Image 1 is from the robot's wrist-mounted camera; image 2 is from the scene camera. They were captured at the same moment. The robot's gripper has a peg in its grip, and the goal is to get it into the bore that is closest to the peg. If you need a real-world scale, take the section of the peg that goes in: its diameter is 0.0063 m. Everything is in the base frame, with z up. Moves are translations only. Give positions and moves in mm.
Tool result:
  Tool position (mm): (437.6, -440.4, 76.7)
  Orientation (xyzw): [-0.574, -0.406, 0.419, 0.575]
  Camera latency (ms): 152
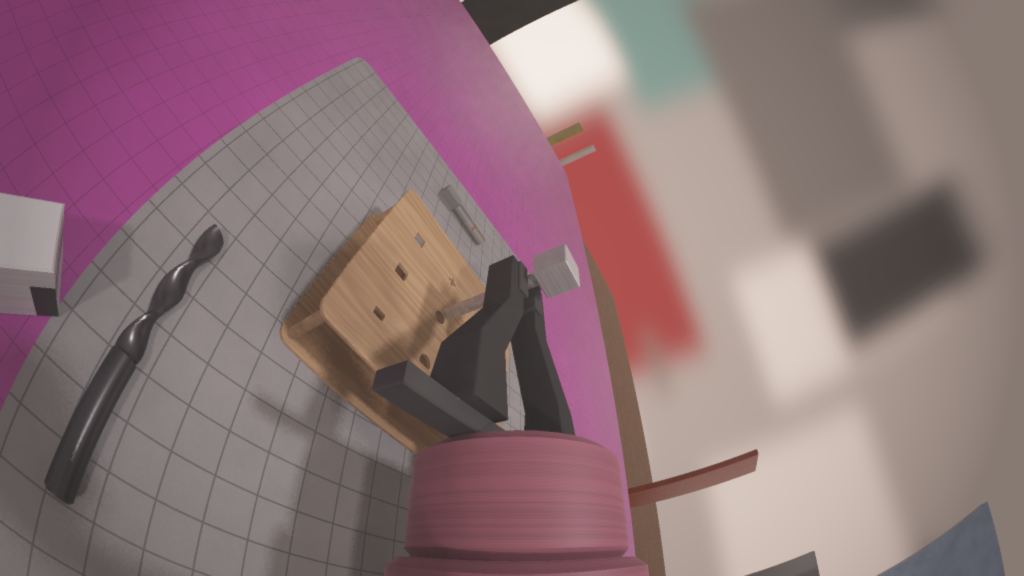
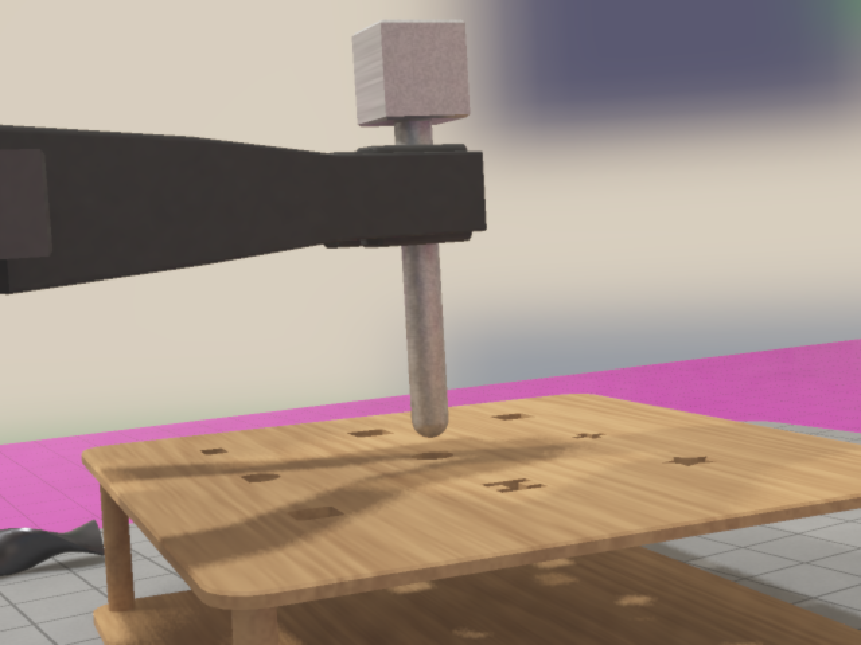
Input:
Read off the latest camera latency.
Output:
152 ms
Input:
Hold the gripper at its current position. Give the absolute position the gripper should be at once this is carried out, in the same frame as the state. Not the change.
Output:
(437.6, -440.4, 76.7)
